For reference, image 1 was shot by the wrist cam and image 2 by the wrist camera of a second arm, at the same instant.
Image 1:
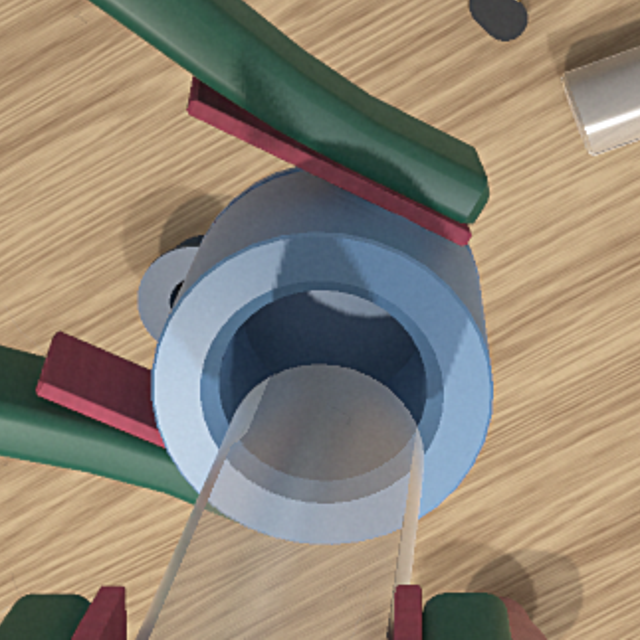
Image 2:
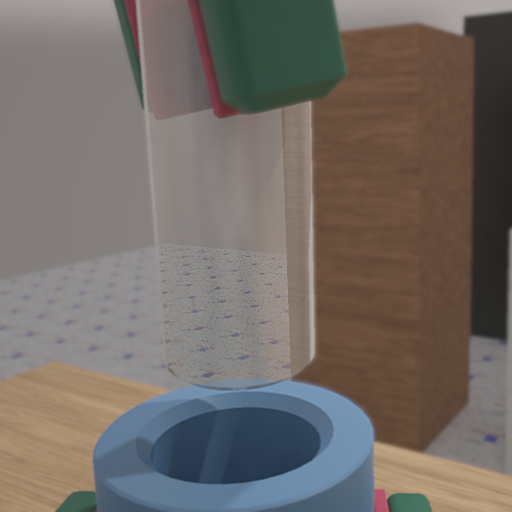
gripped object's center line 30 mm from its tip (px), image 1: (282,610)
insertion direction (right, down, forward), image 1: [0.02, -0.25, 0.97]
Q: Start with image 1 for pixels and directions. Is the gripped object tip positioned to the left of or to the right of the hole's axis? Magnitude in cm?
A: right, 0.14 cm
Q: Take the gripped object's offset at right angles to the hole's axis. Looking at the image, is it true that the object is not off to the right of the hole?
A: No
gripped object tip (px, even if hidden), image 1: (325,452)
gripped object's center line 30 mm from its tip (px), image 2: (231,162)
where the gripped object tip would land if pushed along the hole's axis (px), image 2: (243,425)
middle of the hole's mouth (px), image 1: (321,394)
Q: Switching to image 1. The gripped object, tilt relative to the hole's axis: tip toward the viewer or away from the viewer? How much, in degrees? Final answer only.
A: away, 1°
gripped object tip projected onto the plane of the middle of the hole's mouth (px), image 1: (331,407)
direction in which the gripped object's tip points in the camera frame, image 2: [0.02, 0.97, 0.25]
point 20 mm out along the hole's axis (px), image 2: (229,304)
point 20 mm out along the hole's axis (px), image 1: (309,481)
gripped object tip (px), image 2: (240,359)
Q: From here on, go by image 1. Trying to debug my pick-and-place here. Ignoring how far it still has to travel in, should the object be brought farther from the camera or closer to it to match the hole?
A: Closer
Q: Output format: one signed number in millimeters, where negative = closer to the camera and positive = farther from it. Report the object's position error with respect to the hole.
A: 1.5
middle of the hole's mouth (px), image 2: (236,431)
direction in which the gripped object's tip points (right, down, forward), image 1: [0.09, -0.23, 0.97]
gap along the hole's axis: 1.09 cm
